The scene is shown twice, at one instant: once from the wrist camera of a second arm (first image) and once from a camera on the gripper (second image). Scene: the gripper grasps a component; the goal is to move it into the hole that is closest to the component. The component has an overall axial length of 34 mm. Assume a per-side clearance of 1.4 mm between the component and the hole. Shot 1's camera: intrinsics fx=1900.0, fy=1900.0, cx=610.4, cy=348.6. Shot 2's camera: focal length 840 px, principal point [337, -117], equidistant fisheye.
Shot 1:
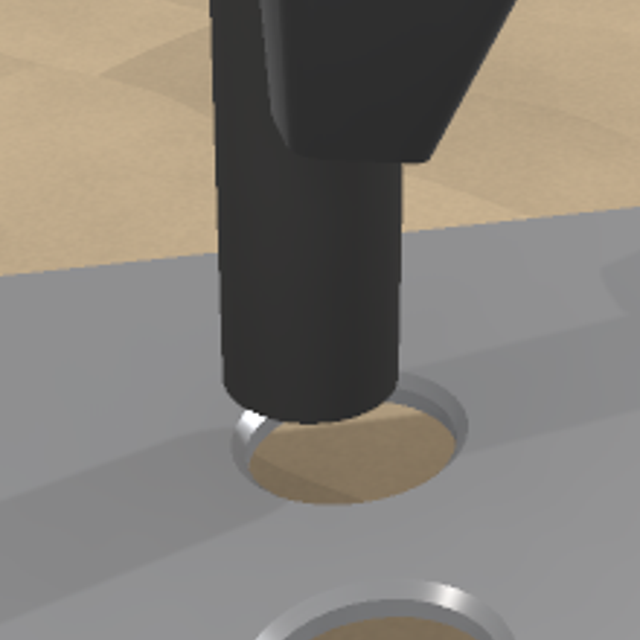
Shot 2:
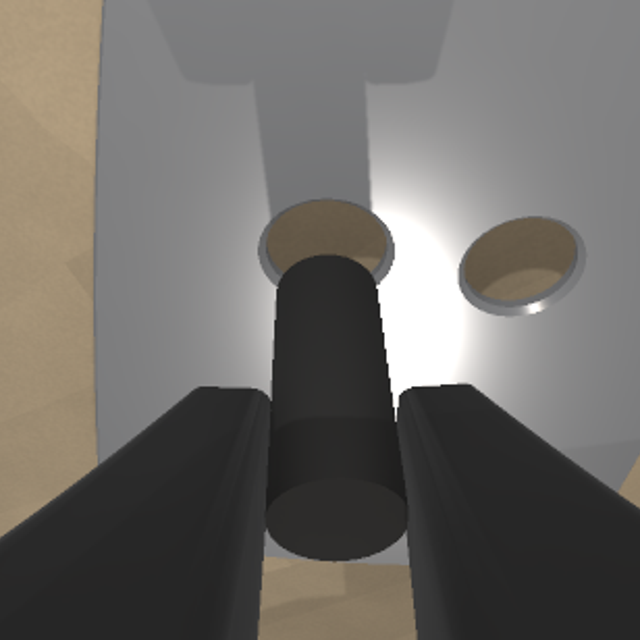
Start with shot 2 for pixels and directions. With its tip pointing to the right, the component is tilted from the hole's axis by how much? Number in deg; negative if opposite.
-1.2

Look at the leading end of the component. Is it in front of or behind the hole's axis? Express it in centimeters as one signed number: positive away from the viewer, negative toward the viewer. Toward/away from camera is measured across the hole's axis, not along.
0.22

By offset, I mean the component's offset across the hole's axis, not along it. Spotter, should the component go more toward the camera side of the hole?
Yes

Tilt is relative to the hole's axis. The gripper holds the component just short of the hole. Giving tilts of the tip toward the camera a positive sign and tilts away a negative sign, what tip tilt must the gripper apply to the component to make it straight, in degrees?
+5.7°

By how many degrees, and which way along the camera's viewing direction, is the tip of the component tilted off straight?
5.7° away from the camera
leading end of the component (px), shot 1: [311, 375]
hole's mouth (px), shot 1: [350, 433]
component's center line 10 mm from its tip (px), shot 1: [310, 244]
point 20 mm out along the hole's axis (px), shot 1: [319, 173]
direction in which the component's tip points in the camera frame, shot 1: [-0.08, 0.85, 0.53]
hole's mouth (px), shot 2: [326, 253]
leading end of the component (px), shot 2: [327, 295]
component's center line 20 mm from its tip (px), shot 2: [332, 411]
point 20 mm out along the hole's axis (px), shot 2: [327, 372]
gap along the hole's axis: 0.53 cm
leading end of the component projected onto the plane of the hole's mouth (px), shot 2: [327, 267]
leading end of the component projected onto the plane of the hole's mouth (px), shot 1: [319, 440]

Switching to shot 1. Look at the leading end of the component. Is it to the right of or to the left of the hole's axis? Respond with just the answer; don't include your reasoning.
left

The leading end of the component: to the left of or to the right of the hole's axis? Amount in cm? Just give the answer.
0.21 cm left

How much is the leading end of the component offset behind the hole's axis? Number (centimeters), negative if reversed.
-0.04
